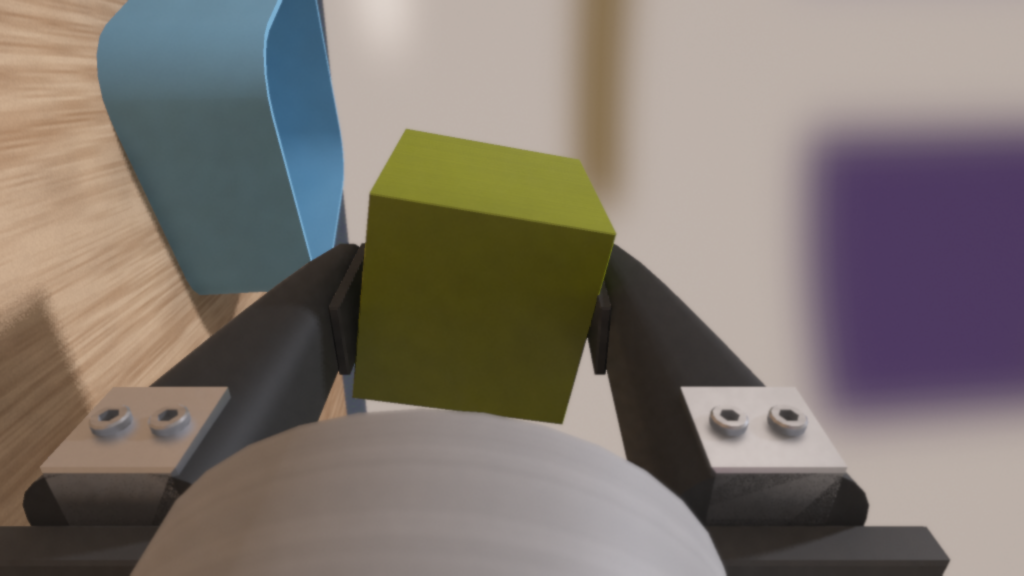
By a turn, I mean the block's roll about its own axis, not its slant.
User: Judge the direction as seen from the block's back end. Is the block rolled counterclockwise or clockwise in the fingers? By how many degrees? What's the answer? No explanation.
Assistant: 11° clockwise

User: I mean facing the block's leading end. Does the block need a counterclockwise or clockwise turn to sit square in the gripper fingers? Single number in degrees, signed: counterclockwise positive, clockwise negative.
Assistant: -11

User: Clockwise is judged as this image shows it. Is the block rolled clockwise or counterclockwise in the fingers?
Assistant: Clockwise

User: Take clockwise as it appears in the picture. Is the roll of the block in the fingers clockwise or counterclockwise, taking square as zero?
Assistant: Clockwise
